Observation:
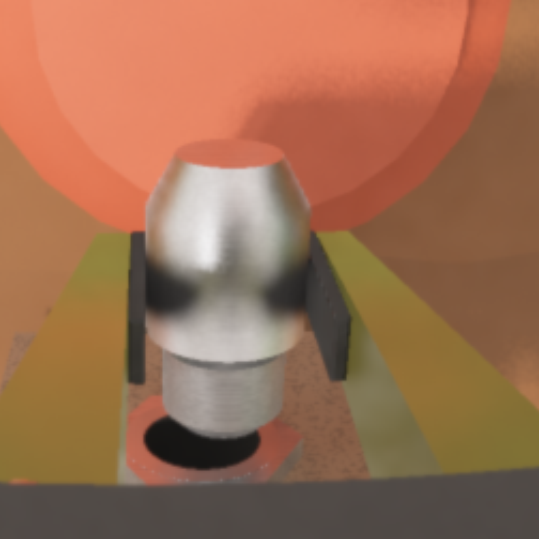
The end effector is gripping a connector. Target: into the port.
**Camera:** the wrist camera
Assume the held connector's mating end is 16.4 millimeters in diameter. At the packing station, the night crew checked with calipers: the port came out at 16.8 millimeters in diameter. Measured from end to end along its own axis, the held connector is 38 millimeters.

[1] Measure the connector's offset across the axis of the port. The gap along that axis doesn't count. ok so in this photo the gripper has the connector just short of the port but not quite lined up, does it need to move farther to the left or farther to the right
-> farther to the left
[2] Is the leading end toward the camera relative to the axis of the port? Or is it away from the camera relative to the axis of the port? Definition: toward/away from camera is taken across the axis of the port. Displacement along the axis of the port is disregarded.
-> Toward
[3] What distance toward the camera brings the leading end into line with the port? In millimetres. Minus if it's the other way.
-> -3.0
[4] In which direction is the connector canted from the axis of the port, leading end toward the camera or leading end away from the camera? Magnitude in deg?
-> 0°
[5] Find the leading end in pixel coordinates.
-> (222, 416)
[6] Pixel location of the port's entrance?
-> (201, 438)
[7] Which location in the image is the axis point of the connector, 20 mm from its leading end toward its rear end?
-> (226, 284)
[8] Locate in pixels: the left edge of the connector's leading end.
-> (180, 415)
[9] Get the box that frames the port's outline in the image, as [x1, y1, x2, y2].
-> [143, 409, 260, 470]
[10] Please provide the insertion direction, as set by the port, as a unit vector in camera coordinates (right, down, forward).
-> [0.00, 0.97, 0.23]
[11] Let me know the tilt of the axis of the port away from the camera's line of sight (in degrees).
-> 58
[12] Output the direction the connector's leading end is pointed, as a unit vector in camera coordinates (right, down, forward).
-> [0.00, 0.97, 0.23]
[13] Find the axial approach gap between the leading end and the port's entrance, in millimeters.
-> 5.6
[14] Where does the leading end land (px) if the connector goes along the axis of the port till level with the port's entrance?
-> (221, 450)
